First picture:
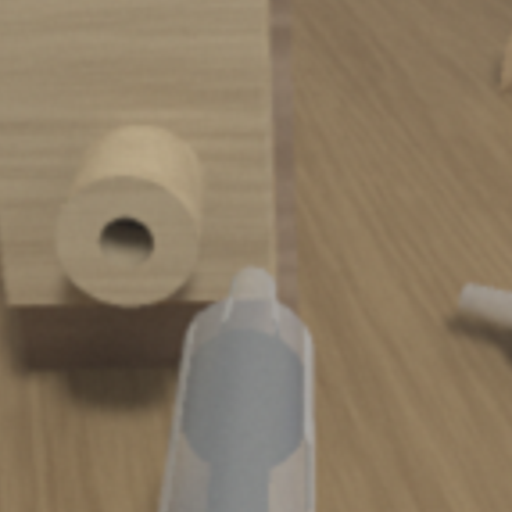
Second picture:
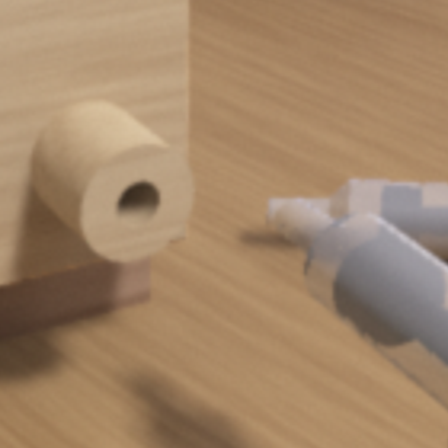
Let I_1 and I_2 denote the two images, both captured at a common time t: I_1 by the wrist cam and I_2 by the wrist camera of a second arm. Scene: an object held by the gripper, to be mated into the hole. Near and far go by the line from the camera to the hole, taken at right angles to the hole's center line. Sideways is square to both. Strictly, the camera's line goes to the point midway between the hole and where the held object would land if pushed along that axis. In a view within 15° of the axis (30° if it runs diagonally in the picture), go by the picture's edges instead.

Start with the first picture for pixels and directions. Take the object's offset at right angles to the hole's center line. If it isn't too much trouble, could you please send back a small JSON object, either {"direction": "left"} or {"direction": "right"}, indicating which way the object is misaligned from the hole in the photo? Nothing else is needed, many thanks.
{"direction": "right"}
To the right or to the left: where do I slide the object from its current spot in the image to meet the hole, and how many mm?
To the left, 13.3 mm
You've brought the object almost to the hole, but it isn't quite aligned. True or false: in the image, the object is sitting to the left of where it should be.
False
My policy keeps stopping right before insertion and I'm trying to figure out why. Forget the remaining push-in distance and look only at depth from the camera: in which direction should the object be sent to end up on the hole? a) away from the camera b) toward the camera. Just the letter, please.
a
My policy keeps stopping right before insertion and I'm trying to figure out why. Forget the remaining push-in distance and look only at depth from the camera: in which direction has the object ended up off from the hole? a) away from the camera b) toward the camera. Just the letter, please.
b
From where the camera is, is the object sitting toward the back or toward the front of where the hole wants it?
front
